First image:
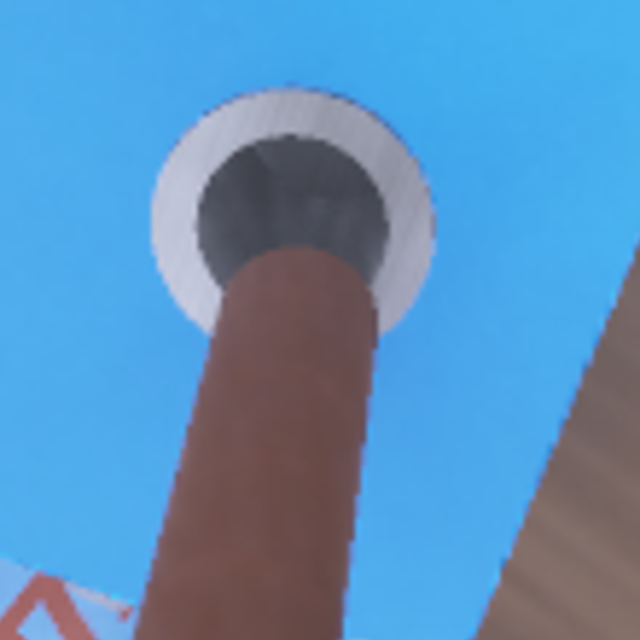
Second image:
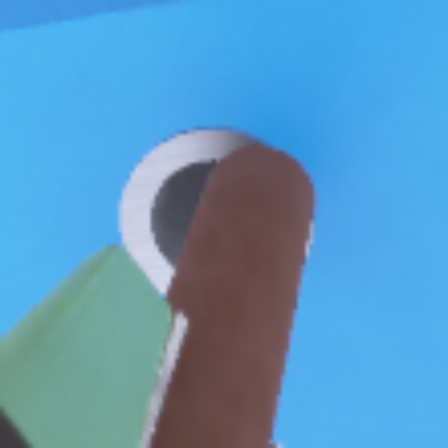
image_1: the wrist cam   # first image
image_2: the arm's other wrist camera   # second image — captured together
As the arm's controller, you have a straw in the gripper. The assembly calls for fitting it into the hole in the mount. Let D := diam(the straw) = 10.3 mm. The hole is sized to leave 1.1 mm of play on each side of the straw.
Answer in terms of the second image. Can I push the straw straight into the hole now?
No. Tilt the straw's back end 3 deg to the far side, pivoting on its leading end. Move the straw 3.2 mm left and 4.5 mm to the far side. Then push it straight in.
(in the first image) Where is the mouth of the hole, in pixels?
(292, 229)
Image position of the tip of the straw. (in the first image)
(298, 323)
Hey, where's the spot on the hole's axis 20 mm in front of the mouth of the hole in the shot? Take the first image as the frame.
(258, 323)
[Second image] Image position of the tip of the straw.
(259, 199)
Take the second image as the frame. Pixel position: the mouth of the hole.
(216, 222)
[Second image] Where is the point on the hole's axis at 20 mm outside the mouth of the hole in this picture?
(189, 303)
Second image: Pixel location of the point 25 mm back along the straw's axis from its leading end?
(235, 289)
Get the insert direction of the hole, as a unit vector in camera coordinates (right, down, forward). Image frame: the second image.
[0.04, -0.34, 0.94]
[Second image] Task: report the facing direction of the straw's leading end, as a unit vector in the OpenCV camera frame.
[0.03, -0.30, 0.95]
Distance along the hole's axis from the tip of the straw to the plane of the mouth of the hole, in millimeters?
2.6 mm
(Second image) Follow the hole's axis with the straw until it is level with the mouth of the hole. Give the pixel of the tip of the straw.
(262, 189)
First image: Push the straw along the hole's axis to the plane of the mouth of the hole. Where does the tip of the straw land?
(302, 310)
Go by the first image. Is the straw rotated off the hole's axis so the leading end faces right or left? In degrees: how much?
2 deg left
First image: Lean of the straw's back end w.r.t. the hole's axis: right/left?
Right
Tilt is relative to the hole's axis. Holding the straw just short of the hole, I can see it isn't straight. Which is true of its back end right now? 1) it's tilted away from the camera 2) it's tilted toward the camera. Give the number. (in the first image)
1
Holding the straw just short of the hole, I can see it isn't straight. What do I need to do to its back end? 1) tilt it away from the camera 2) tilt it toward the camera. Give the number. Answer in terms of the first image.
2
